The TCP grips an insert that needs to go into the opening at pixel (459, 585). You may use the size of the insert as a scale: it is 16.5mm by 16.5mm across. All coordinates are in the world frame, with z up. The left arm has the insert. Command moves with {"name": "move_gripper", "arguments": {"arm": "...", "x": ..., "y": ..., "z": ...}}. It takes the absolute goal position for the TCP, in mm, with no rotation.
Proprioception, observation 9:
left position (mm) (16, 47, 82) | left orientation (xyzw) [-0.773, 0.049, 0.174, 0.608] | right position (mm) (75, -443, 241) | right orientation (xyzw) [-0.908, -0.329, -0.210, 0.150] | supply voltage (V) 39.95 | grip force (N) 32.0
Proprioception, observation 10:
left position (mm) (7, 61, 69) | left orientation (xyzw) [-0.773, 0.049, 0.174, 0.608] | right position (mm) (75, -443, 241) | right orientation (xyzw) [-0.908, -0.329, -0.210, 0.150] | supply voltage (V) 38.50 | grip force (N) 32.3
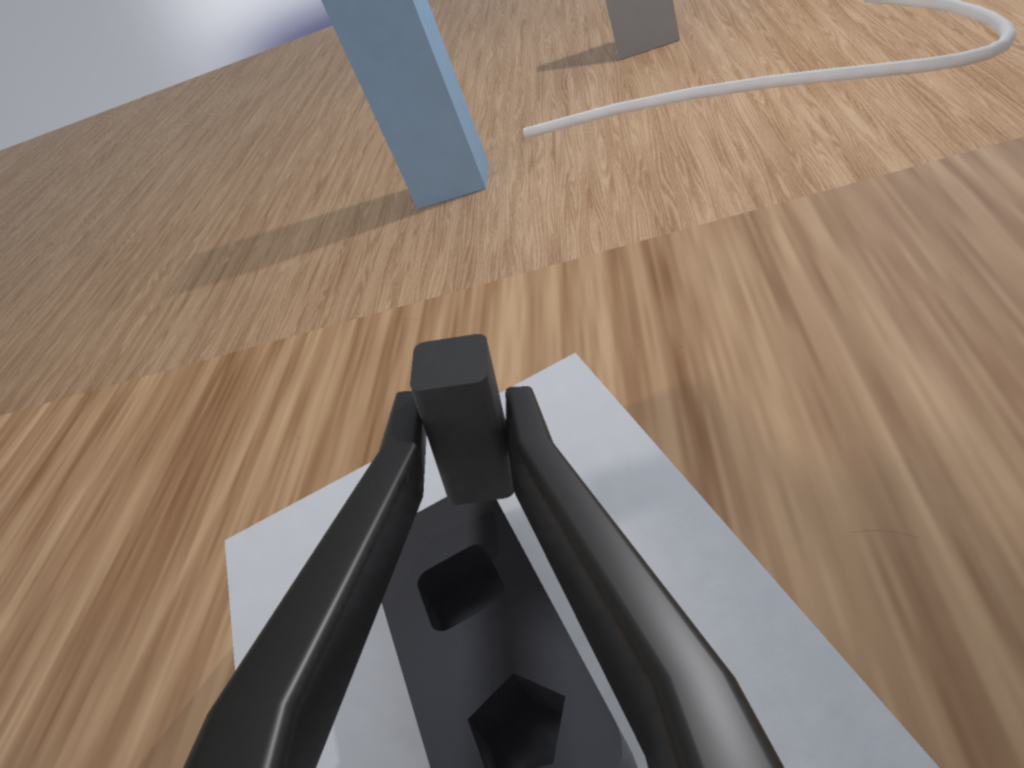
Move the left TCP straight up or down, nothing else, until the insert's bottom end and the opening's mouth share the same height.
{"name": "move_gripper", "arguments": {"arm": "left", "x": 7, "y": 61, "z": 61}}

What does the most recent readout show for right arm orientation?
[-0.908, -0.329, -0.210, 0.150]

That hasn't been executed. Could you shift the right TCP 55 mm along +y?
{"name": "move_gripper", "arguments": {"arm": "right", "x": 75, "y": -388, "z": 241}}
